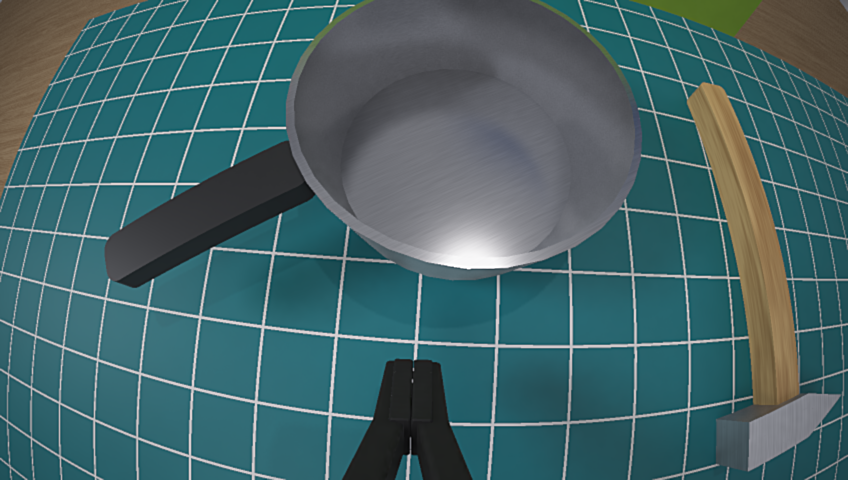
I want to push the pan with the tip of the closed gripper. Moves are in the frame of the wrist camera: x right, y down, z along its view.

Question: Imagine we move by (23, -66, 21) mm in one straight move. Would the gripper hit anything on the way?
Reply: Yes

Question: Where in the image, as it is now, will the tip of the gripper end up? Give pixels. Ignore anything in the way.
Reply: (472, 195)
